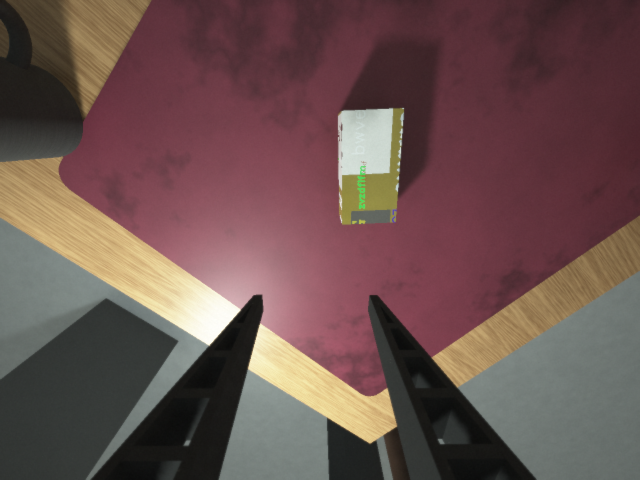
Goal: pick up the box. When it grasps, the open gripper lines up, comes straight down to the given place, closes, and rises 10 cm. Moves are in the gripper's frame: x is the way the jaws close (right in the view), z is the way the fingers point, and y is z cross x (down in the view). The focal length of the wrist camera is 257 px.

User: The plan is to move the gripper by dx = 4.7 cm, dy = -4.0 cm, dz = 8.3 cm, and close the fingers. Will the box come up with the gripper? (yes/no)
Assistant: yes
